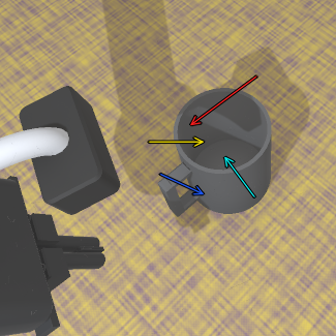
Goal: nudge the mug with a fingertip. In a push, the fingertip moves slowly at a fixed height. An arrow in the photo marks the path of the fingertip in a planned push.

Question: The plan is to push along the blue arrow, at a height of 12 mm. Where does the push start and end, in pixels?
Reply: From [160, 174] to [202, 193]

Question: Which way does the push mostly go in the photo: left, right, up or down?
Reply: right

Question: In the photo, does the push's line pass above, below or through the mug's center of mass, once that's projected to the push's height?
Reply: Below it

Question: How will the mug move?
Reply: It slides, and turns counterclockwise by about 20° (seen from above).
